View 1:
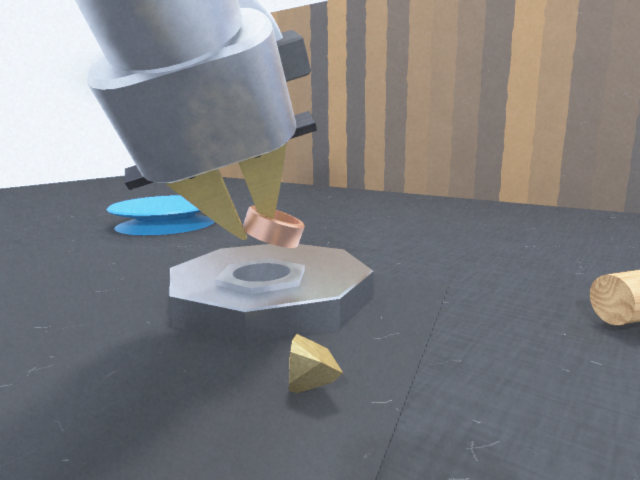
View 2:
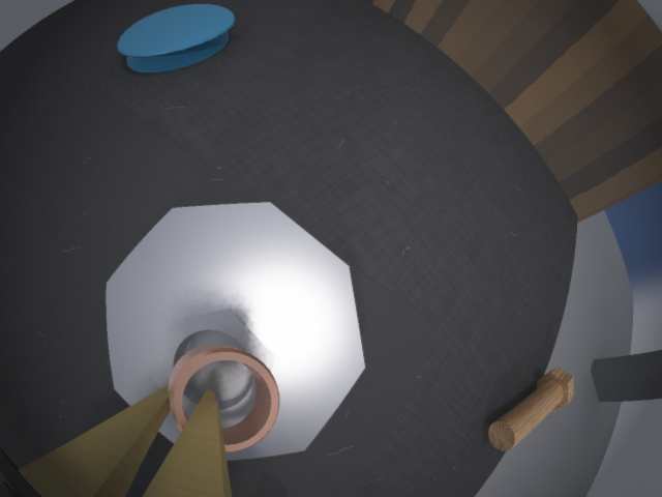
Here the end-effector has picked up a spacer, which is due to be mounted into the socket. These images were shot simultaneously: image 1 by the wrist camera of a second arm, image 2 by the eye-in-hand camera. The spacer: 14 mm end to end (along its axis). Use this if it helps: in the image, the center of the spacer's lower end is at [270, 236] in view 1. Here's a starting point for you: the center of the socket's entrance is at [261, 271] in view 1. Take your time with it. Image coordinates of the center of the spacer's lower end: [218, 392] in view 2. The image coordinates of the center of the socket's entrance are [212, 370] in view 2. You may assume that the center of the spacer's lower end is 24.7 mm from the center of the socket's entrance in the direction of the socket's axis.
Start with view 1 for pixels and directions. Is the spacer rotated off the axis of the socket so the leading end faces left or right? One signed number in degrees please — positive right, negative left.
-21
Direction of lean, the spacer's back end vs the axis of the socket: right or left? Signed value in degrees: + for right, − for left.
+21
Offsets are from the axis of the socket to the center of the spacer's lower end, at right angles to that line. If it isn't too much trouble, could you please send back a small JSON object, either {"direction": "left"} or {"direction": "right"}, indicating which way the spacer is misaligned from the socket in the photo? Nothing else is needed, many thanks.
{"direction": "right"}
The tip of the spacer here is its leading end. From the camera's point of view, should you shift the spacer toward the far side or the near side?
The far side
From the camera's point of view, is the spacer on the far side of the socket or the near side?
The near side
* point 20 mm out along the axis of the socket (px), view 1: [260, 242]
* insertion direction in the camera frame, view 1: [0.01, 0.97, 0.23]
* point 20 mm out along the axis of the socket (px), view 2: [203, 378]
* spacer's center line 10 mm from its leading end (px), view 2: [225, 400]
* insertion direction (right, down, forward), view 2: [-0.28, 0.30, 0.91]
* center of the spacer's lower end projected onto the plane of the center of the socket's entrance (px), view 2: [225, 379]
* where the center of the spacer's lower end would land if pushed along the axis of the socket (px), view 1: [271, 272]
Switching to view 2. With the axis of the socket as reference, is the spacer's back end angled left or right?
right
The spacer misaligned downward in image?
Yes
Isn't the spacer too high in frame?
No
